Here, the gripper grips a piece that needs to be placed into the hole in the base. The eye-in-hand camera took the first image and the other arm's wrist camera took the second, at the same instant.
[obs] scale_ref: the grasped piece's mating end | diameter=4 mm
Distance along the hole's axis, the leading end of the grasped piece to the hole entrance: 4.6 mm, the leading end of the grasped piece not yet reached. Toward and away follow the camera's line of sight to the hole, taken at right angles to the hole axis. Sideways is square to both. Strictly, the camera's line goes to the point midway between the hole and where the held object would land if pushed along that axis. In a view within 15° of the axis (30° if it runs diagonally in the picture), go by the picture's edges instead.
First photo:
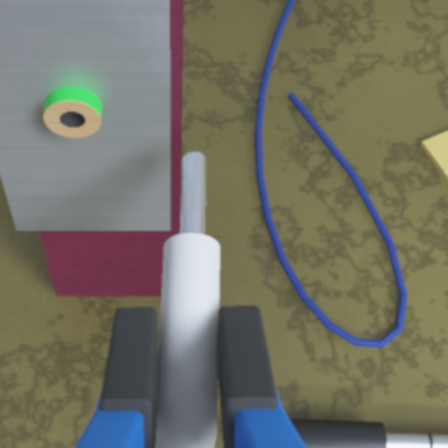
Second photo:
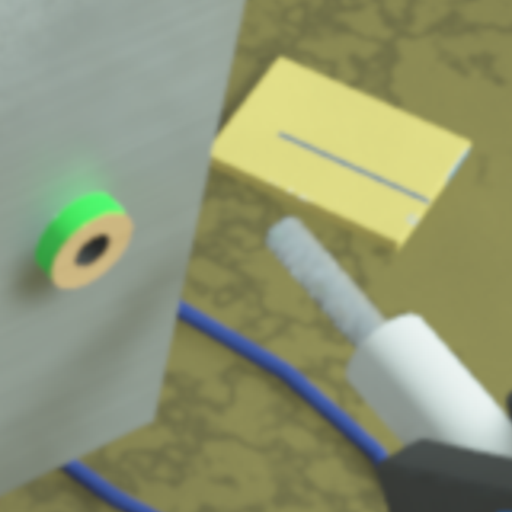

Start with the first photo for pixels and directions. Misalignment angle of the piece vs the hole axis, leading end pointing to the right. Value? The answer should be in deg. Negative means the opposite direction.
2
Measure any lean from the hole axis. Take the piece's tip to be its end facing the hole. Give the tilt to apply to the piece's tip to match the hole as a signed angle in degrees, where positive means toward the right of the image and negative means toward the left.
-2°
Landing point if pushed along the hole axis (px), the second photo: (251, 199)
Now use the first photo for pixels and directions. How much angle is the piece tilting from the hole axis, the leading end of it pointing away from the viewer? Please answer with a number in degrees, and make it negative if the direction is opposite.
-1
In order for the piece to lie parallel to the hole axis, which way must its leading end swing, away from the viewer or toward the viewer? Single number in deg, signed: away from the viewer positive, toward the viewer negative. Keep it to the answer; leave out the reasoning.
1
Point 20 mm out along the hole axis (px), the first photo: (66, 220)
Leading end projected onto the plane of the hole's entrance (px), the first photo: (194, 134)
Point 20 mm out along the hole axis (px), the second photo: (213, 384)
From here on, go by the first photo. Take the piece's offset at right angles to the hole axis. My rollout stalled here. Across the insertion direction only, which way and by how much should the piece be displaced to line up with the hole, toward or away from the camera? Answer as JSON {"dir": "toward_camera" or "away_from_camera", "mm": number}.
{"dir": "toward_camera", "mm": 2.9}
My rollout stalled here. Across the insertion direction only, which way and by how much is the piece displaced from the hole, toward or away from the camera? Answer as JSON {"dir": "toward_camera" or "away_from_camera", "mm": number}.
{"dir": "away_from_camera", "mm": 2.9}
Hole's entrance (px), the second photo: (92, 250)
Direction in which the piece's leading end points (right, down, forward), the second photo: [-0.49, -0.74, 0.47]
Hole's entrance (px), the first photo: (72, 119)
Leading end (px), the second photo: (279, 228)
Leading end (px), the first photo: (194, 156)
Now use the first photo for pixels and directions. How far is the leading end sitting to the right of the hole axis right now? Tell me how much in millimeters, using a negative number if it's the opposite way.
20.7
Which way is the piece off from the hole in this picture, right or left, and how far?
Right, 20.7 mm
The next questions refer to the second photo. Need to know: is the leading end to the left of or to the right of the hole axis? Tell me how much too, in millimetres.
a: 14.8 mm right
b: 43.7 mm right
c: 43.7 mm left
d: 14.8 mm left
a
